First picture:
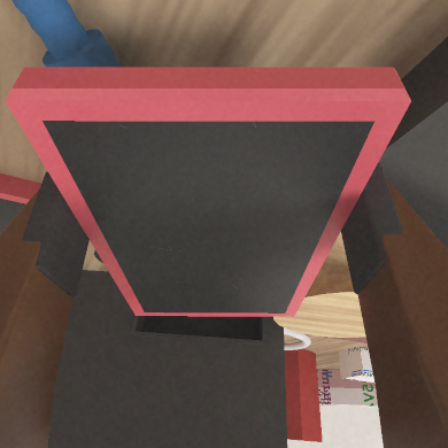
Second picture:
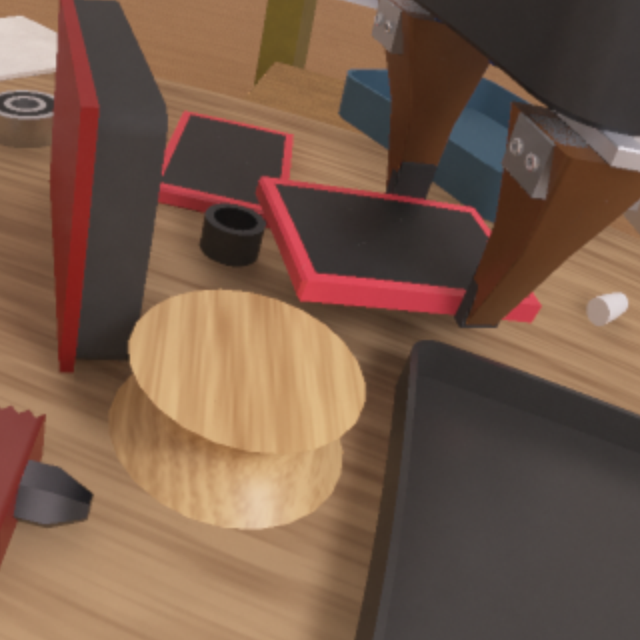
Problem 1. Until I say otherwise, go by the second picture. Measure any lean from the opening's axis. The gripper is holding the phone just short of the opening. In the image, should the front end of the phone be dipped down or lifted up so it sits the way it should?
down
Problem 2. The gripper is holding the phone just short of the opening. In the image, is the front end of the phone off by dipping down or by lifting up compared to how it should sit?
up
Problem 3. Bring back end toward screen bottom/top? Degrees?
Toward screen top, 2°
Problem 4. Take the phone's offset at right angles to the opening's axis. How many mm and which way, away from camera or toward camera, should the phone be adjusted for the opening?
11.8 mm away from the camera.
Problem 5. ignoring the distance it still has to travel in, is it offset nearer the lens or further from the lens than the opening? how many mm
nearer the lens, 11.8 mm
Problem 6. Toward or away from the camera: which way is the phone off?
Toward the camera
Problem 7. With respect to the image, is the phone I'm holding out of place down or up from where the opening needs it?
up
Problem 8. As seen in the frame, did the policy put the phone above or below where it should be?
Above
